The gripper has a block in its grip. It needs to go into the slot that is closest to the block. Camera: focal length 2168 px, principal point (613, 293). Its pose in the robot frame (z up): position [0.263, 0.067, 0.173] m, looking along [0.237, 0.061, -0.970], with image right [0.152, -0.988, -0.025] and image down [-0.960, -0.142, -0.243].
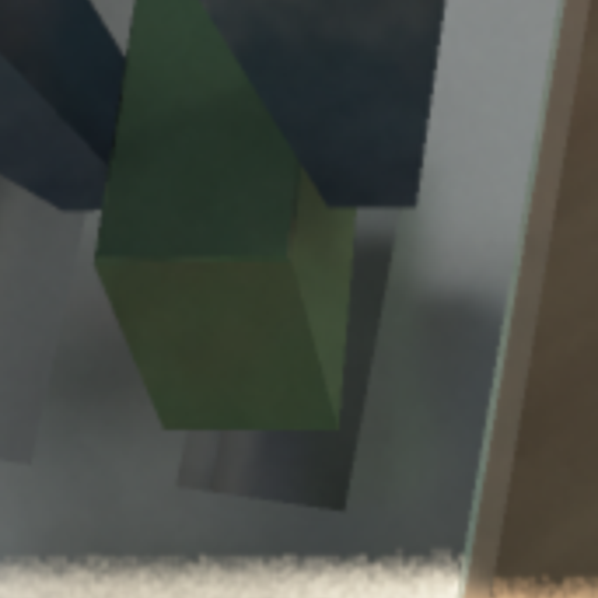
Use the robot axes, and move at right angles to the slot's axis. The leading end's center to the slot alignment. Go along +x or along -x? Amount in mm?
-x, 1.1 mm
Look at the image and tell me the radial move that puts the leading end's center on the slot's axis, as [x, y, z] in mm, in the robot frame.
[-1.1, 0.0, 0.0]
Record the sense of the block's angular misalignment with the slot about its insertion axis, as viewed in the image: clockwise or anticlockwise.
anticlockwise
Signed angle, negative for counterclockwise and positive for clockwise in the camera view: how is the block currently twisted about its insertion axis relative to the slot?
-8.8°
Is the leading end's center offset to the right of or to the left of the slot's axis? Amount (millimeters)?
right, 0.1 mm
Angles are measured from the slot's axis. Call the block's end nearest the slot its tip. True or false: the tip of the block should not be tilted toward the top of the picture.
False
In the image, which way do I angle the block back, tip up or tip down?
Tip up
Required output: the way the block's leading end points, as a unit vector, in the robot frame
[-0.30, -0.05, -0.95]
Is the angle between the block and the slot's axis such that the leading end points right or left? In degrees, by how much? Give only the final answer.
left, 0.1 deg
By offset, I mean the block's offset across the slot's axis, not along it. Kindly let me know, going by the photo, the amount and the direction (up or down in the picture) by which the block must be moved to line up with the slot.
Down, 1.1 mm
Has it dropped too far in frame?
No
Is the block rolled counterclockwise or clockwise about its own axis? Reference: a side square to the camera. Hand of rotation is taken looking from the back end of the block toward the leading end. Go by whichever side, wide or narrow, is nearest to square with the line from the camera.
clockwise
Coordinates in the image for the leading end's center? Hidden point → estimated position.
(270, 252)
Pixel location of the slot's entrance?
(297, 307)
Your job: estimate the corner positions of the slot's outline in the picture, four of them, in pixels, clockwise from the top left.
(252, 112), (414, 134), (344, 511), (175, 486)
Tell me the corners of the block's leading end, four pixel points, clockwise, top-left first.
(208, 91), (366, 89), (338, 431), (164, 432)
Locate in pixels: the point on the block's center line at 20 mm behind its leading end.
(224, 92)
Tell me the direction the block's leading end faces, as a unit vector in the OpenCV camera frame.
[0.02, 0.53, 0.85]
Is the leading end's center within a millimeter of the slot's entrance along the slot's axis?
no
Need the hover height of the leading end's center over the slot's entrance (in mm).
13.0 mm
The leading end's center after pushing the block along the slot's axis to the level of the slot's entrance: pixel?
(299, 294)
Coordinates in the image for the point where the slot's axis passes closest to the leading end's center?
(268, 266)
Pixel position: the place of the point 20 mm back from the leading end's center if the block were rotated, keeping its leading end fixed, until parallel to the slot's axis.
(216, 174)
